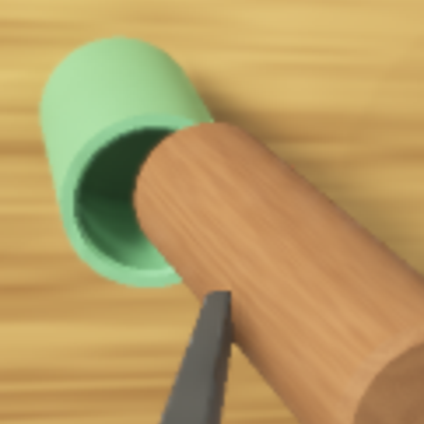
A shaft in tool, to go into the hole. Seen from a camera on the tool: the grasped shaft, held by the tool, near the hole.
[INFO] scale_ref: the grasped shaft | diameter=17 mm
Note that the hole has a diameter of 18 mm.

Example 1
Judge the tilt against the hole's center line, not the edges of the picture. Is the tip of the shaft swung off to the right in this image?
No.
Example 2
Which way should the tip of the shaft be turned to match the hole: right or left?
Right
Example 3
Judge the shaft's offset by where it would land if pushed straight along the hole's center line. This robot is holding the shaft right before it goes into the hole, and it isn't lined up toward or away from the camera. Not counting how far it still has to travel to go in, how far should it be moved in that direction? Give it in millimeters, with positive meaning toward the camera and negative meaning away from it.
-2.0 mm
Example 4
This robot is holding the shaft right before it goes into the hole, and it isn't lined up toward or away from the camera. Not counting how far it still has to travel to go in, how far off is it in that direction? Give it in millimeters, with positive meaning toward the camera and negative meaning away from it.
+2.0 mm
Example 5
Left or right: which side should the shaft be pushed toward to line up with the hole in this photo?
left
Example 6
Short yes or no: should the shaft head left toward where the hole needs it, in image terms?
Yes
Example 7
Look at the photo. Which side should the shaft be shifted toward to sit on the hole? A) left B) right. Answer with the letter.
A
